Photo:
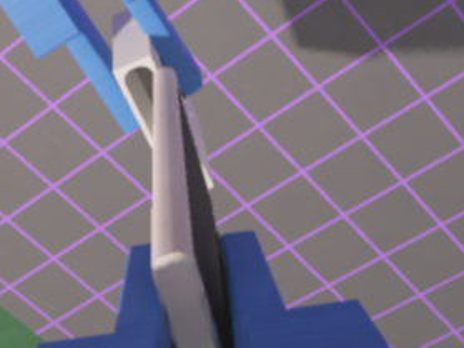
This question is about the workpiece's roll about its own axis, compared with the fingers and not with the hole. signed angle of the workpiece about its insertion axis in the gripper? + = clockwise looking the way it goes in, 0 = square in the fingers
-10°
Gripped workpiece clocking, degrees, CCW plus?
+10°
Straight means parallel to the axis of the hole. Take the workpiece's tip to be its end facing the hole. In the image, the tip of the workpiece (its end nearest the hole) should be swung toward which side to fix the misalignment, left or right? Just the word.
left
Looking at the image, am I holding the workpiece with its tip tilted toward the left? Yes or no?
No
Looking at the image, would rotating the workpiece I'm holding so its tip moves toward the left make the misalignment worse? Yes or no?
No
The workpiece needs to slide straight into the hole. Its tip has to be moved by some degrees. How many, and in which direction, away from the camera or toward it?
10 degrees, toward the camera.
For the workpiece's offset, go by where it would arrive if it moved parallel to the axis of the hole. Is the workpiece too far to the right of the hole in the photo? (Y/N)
Y
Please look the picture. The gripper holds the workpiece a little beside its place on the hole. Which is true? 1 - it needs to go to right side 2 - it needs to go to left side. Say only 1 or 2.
2
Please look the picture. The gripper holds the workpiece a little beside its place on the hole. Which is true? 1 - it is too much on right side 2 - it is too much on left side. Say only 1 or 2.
1
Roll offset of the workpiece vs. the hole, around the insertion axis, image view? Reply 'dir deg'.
cw 8
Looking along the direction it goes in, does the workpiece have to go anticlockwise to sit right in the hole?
Yes
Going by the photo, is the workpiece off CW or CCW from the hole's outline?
It's off 8° CW.
